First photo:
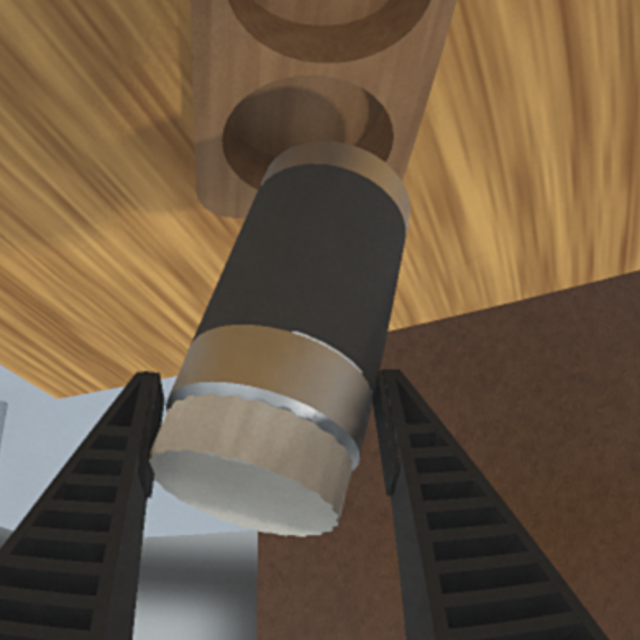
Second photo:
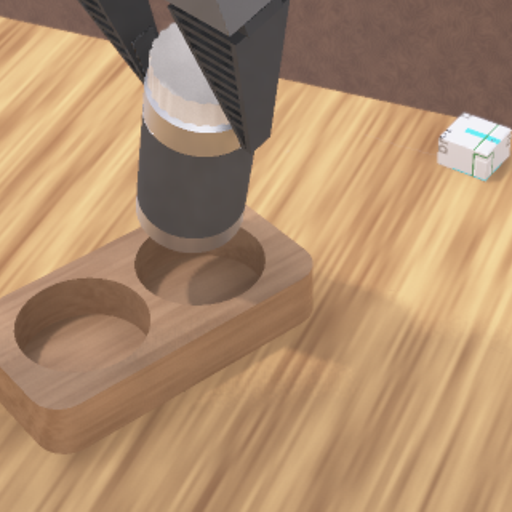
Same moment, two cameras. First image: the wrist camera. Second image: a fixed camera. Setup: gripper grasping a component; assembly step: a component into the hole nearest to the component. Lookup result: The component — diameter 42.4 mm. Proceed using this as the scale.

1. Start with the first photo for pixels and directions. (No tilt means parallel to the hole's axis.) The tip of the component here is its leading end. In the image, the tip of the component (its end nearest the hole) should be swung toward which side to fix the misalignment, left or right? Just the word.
left
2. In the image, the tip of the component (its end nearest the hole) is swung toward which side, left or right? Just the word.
right
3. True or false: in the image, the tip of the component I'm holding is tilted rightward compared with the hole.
True
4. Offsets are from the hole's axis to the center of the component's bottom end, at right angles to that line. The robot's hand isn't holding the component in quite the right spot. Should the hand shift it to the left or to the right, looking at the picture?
It should shift it to the left.
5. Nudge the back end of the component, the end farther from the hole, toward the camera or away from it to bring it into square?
Away from it
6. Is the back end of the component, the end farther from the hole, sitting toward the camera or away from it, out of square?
Toward the camera
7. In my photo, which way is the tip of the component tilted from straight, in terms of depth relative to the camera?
Away from the camera
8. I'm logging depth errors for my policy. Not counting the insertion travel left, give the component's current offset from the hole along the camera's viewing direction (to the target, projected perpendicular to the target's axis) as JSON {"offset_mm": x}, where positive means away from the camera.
{"offset_mm": 2.9}
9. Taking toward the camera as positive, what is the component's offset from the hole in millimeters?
-2.9 mm
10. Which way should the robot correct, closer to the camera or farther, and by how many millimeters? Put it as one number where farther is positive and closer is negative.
-2.9 mm
